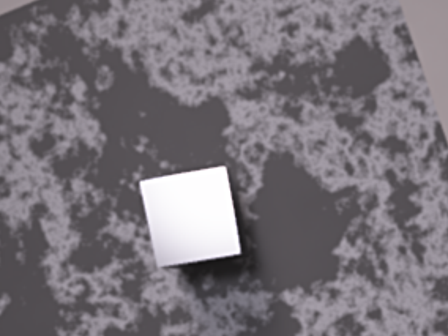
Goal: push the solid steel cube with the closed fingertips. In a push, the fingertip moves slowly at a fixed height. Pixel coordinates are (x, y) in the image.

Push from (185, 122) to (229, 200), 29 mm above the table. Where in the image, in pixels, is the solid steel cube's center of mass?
(199, 222)

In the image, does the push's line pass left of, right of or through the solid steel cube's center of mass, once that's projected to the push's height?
Right of it

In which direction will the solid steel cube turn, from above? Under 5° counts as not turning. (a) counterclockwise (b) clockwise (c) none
b
